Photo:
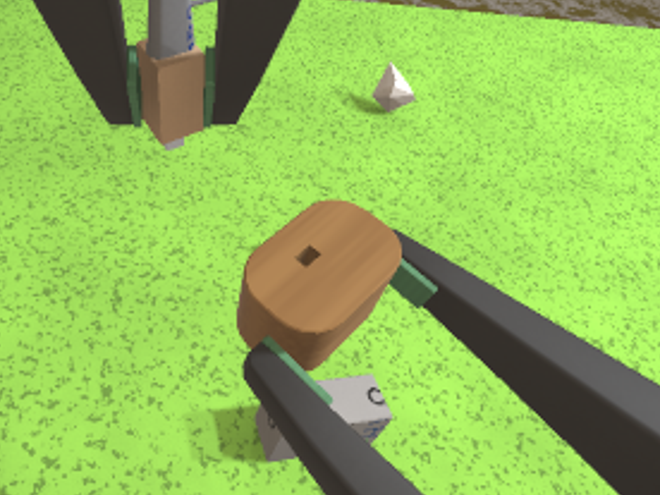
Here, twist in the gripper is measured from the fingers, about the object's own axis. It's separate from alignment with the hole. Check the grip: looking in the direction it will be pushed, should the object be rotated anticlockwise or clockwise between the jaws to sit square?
It should be rotated clockwise between the jaws.
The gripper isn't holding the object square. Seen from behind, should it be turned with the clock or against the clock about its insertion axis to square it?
It should be turned with the clock.
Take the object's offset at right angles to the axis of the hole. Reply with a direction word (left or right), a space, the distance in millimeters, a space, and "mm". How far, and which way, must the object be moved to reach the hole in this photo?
right 26 mm
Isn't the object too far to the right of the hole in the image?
No
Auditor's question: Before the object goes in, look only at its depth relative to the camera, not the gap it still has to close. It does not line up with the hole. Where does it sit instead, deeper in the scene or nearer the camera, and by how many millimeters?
Deeper in the scene, 22 mm
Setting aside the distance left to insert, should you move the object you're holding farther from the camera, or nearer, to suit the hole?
Nearer
